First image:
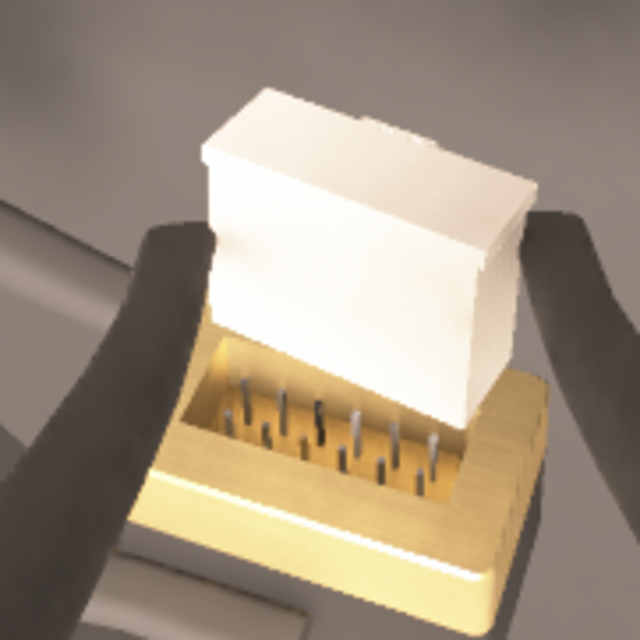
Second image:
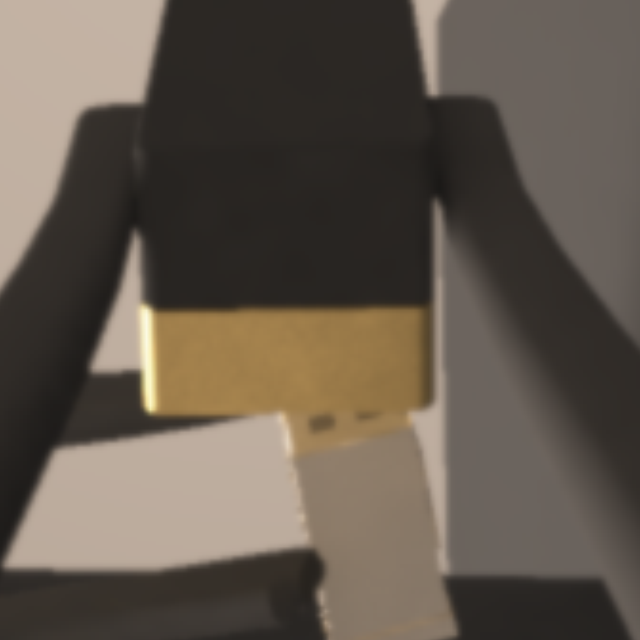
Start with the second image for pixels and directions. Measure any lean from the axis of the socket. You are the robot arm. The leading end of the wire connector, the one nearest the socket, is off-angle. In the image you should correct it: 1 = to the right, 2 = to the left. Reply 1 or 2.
1

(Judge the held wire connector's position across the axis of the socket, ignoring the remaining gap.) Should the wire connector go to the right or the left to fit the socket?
It should go to the left.

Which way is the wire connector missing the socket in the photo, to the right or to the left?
It's missing it to the right.

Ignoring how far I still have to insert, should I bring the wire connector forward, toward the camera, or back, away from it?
I should bring it forward.

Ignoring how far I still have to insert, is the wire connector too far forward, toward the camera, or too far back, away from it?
It's too far back.

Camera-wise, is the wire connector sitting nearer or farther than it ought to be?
farther
